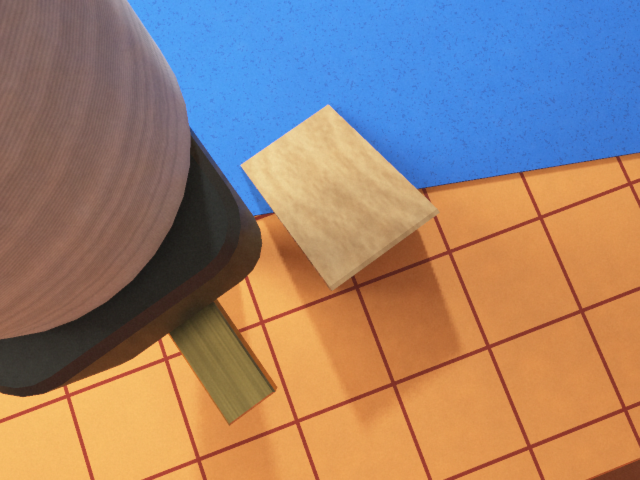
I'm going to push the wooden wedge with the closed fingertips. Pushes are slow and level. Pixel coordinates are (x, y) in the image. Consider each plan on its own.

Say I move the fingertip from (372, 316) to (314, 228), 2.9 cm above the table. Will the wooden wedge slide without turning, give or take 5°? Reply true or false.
false

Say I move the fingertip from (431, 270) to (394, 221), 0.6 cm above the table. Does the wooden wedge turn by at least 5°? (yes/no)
yes

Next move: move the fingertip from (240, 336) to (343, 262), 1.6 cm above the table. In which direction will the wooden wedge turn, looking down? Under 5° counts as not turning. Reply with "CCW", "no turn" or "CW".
CCW

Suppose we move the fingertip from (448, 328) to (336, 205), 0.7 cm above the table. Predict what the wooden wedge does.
It slides along with almost no turn.

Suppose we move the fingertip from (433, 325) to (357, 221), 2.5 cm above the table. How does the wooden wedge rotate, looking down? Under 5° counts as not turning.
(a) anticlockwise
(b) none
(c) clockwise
b

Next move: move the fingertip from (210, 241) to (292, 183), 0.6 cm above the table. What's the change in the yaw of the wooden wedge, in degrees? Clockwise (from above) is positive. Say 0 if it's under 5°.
22

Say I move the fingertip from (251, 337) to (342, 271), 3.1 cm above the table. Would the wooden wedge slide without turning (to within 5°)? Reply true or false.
false

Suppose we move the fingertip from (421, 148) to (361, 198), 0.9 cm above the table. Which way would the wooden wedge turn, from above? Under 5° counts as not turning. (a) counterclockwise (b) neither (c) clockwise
b

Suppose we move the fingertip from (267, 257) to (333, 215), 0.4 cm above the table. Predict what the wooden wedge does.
It slides along with almost no turn.

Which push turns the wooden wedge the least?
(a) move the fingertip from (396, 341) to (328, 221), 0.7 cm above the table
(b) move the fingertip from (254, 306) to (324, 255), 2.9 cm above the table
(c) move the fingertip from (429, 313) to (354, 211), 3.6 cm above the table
(c)

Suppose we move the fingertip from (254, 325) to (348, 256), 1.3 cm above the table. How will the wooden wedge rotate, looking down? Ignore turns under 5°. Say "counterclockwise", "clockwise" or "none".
counterclockwise

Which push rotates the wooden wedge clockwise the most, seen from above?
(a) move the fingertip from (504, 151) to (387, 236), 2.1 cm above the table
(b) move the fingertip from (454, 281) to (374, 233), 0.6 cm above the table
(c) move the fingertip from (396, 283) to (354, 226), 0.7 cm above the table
(a)
